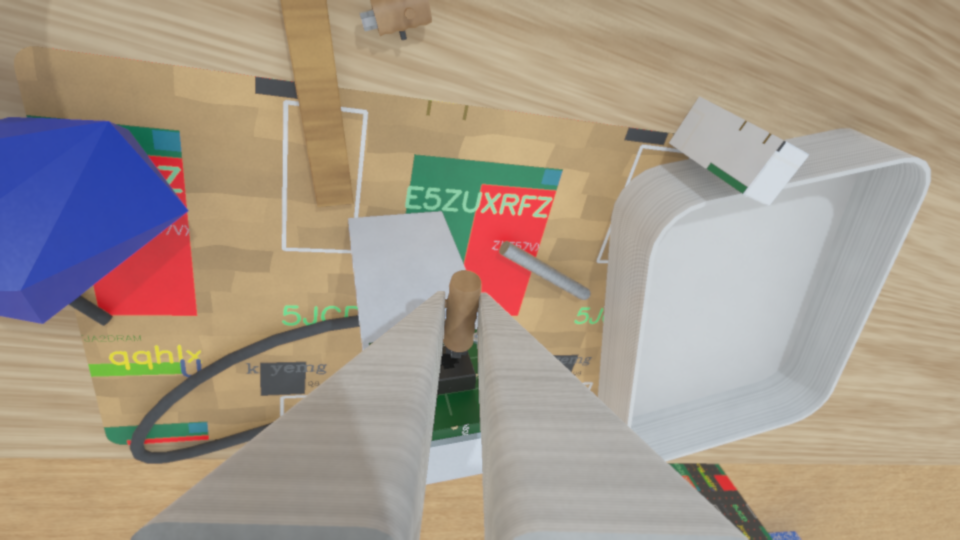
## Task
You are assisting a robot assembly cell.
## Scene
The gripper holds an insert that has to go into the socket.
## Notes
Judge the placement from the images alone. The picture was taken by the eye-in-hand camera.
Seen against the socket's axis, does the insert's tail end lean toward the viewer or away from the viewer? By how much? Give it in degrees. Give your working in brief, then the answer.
Leading end at [456, 351]
20 mm back along its center line: [463, 297]
If it were straight, that would be at [458, 299]
The difference has a component of 3.1 px away from the viewer
At about 2.15 px/mm, that's 3.1 / 2.15 = 1.4 mm
Its tail end leans asin(1.4 / 20) = 4° that way, so its leading end points toward the viewer
Answer: 4° away
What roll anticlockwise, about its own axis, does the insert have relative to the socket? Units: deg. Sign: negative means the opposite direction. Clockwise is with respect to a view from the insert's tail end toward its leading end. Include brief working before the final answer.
Across its leading end, its midline runs from [445, 350] to [466, 352]
Matched to the socket, that would run from [446, 352] to [465, 350]
So it's rolled about 14° clockwise
Answer: -14
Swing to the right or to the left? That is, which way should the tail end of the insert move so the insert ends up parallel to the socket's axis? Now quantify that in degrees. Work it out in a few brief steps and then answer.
Leading end at [456, 351]
20 mm back along its center line: [463, 297]
If it were straight, that would be at [458, 299]
The difference has a component of 5.6 px to the right
At about 3.52 px/mm, that's 5.6 / 3.52 = 1.6 mm
Its tail end leans asin(1.6 / 20) = 5° that way, so its leading end points to the left
Answer: 5° left
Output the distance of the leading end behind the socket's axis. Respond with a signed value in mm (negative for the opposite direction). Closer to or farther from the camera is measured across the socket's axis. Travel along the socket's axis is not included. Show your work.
Leading end at [456, 351], socket at [447, 360]
Gap along the axis ≈ 1.6 mm
Pushed straight in, it lands at [455, 355]
Its miss has a component of 5.7 px away from the viewer
Scale that way ≈ 2.32 px/mm
Offset = 5.7 / 2.32 = 2.5 mm
Answer: 2.5
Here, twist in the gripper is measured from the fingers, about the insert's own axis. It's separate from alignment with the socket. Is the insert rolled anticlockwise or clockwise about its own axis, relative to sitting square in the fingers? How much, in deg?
0°
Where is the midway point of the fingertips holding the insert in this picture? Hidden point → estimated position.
[461, 310]
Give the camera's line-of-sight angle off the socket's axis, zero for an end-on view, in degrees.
46
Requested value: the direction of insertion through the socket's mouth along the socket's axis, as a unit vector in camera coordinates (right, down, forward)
[-0.06, 0.82, 0.57]
